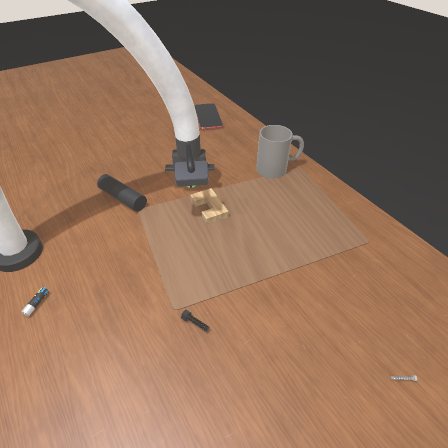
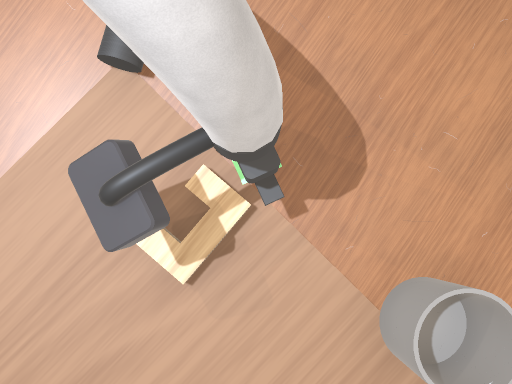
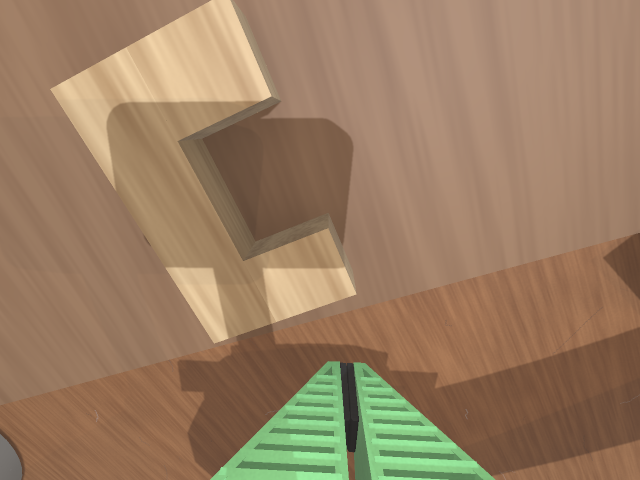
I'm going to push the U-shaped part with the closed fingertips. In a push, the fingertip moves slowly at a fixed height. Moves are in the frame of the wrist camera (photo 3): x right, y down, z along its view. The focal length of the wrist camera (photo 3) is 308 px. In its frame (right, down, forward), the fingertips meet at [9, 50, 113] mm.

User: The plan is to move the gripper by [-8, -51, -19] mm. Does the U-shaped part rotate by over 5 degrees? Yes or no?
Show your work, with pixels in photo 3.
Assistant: The push goes from [345, 377] to [324, 238].
In photo 3, it goes mostly up.
The center of mass is at [217, 200]. Projected to the push's height, it's at [213, 203].
The push's line passes right of the center of mass.
Pushing up, right of the center of mass, turns it counterclockwise.
Answer: Yes

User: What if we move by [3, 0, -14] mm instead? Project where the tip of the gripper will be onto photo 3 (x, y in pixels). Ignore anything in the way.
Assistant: [358, 397]

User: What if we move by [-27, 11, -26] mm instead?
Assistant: [257, 457]
